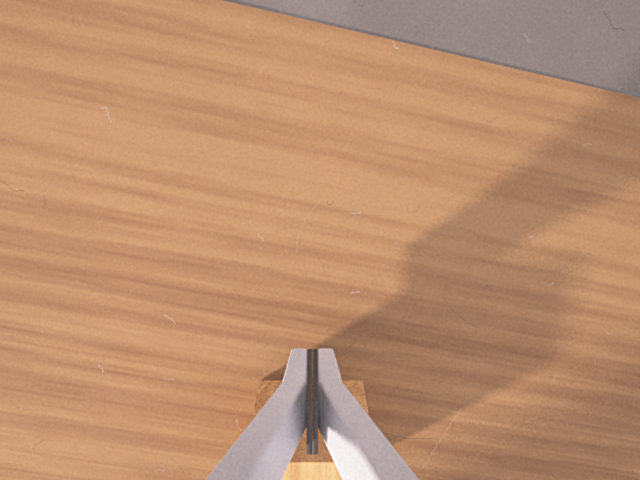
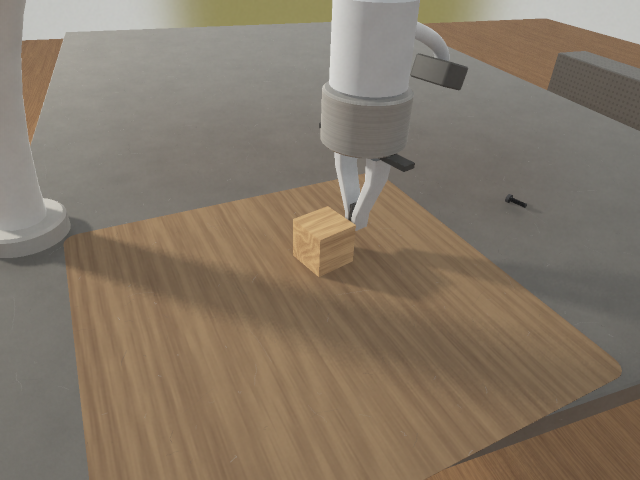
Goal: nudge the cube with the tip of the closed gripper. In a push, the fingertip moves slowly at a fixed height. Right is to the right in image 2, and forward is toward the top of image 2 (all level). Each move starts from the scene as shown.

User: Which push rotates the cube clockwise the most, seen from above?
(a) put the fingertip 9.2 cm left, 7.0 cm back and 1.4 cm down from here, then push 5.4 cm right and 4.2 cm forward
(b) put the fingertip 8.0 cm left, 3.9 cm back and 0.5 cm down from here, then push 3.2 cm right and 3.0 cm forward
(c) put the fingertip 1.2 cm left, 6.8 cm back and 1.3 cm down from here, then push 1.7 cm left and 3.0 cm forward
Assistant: (b)

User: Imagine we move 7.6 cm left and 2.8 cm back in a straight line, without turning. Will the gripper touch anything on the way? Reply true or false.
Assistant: true

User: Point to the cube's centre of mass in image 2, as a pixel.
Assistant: (323, 240)

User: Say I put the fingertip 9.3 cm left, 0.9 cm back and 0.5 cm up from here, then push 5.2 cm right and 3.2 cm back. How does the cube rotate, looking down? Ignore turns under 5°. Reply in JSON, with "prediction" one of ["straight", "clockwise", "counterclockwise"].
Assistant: {"prediction": "counterclockwise"}

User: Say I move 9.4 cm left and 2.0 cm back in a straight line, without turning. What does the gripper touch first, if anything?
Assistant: The cube

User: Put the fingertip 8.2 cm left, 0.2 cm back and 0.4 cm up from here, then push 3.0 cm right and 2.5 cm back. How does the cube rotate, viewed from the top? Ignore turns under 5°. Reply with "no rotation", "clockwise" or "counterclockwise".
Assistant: counterclockwise

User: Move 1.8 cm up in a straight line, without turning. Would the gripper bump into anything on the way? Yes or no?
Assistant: No

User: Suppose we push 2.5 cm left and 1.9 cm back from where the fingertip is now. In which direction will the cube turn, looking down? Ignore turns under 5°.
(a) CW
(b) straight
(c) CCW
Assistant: b

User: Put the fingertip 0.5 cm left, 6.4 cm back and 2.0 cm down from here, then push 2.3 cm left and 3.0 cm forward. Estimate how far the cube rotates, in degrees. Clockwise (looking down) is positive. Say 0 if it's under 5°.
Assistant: 0

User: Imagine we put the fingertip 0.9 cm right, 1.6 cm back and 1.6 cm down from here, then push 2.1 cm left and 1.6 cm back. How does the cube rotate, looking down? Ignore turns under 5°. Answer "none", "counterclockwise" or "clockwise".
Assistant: clockwise
